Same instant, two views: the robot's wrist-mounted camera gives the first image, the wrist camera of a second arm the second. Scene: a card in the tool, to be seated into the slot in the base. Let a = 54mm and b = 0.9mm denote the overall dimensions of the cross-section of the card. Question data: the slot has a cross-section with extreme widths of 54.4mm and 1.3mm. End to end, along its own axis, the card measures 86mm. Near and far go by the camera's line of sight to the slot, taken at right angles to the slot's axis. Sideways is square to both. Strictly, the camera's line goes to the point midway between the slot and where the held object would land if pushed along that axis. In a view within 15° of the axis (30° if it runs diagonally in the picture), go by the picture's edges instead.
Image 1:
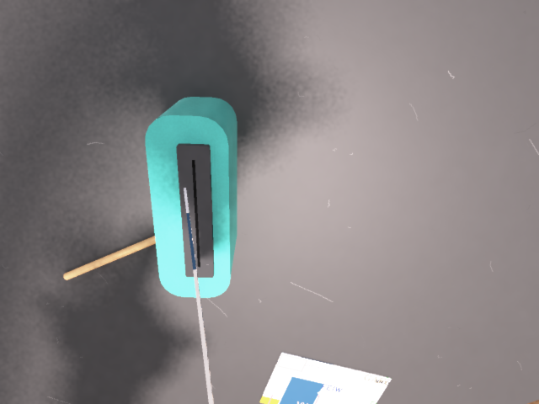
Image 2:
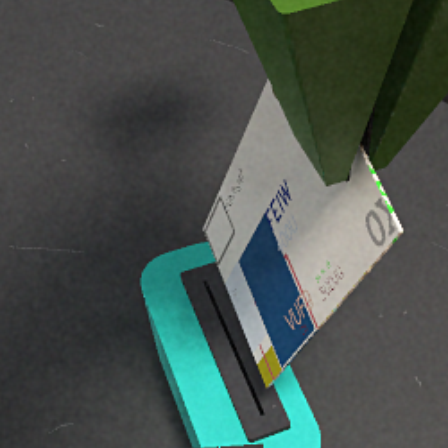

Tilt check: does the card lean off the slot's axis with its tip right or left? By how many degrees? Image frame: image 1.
18° left
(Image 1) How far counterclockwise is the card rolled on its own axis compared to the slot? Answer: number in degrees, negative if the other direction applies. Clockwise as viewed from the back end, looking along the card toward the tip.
2
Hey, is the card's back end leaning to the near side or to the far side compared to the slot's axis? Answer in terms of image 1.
Far side
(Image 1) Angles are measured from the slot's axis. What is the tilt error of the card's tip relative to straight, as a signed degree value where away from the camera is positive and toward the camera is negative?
-7°
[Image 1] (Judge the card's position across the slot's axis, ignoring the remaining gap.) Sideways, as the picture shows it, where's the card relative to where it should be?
Too far right
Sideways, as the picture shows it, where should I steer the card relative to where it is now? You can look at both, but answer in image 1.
Further left
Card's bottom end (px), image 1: (191, 241)
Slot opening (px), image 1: (196, 216)
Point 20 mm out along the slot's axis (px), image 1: (187, 239)
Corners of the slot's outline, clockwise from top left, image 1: (191, 162), (195, 162), (200, 265), (197, 265)
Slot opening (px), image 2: (232, 344)
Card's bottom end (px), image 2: (234, 305)
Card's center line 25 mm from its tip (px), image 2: (259, 264)
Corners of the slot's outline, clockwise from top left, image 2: (203, 283), (207, 282), (263, 411), (259, 413)
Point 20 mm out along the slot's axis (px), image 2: (228, 309)
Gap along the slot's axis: 21.2 mm
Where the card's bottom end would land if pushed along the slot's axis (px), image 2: (238, 343)
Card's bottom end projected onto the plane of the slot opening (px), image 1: (200, 217)
